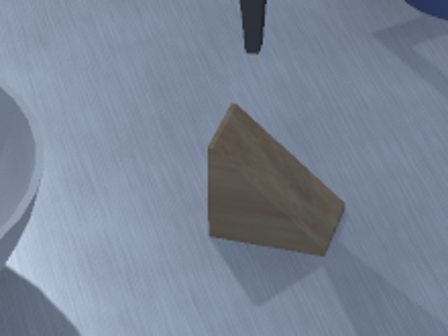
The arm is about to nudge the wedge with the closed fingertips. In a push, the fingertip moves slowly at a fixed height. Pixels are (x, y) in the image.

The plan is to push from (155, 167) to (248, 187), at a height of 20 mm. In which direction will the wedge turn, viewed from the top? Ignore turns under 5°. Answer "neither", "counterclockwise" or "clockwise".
counterclockwise

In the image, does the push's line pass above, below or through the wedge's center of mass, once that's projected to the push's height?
Below it

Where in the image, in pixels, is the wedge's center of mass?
(261, 190)

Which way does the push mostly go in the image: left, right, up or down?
right
